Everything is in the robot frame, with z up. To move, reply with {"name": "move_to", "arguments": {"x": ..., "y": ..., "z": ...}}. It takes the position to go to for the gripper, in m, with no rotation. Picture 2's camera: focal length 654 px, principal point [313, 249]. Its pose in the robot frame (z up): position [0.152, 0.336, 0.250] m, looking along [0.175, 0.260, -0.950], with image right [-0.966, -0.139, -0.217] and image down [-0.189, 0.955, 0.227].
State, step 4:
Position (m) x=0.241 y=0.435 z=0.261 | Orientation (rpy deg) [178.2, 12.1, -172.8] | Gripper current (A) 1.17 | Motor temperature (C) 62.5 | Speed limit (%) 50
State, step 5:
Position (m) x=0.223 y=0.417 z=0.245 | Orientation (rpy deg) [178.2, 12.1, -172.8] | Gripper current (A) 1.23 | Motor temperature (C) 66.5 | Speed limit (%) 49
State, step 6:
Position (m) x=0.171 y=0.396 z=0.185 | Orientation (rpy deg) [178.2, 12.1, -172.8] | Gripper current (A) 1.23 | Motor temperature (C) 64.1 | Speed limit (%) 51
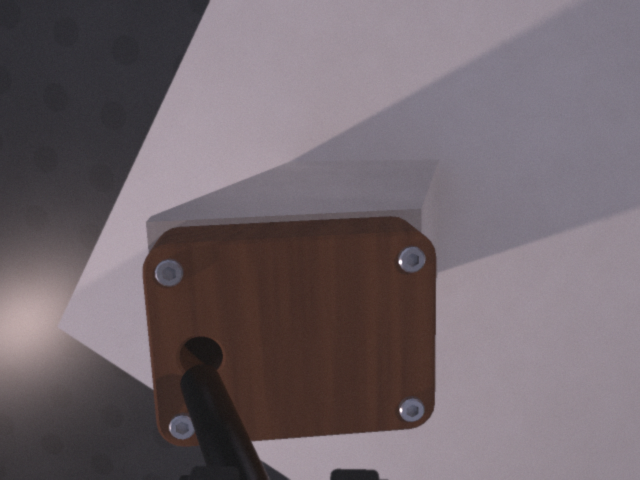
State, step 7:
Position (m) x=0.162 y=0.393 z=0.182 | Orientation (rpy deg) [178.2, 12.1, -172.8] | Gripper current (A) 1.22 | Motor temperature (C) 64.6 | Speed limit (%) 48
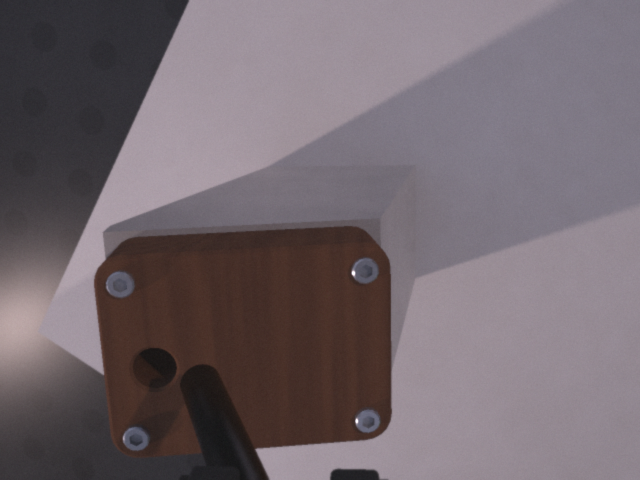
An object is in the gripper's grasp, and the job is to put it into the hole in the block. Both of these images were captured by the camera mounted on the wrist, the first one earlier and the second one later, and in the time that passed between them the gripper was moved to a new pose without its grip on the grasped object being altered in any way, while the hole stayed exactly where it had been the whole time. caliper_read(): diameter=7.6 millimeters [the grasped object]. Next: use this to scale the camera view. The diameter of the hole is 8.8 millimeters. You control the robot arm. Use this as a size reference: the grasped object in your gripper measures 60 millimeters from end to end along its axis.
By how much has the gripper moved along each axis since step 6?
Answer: x=-0.009 y=-0.003 z=-0.003
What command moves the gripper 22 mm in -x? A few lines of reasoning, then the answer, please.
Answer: Now at x=0.162 y=0.393 z=0.182
Move by x=-0.022 y=0.000 z=0.000
x: 0.162 - 0.022 = 0.140
y: 0.393 + 0.000 = 0.393
z: 0.182 + 0.000 = 0.182
Answer: {"name": "move_to", "arguments": {"x": 0.140, "y": 0.393, "z": 0.182}}
